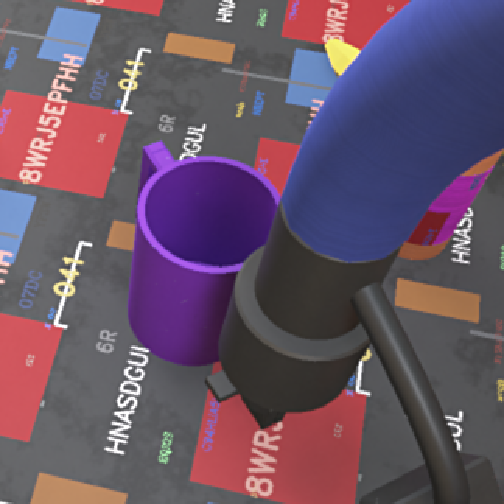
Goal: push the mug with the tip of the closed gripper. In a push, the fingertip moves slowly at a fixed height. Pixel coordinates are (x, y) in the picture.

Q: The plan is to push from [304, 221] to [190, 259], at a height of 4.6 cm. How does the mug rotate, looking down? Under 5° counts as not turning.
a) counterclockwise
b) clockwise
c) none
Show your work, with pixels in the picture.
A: In the picture, it goes mostly left.
The center of mass is at [193, 264]. Projected to the push's height, it's at [194, 260].
The push's line passes through the center of mass.
Pushing left, through the center of mass, slides it with almost no turn.
Answer: c
